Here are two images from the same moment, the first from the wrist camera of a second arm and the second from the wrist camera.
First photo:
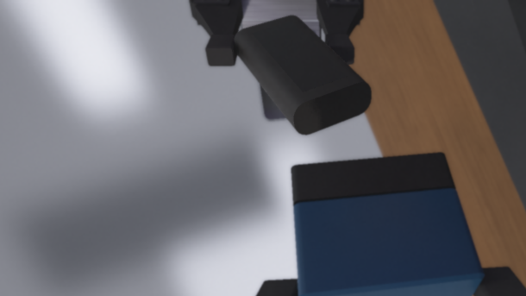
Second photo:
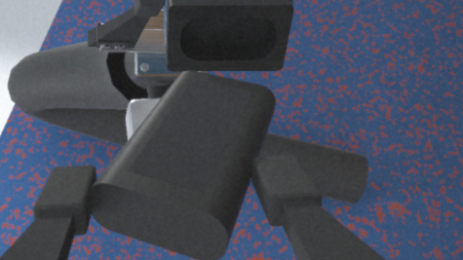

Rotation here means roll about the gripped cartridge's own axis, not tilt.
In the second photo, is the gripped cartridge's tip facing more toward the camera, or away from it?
away

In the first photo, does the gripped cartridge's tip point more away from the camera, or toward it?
toward

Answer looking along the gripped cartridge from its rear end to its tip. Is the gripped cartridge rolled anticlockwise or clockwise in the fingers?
clockwise
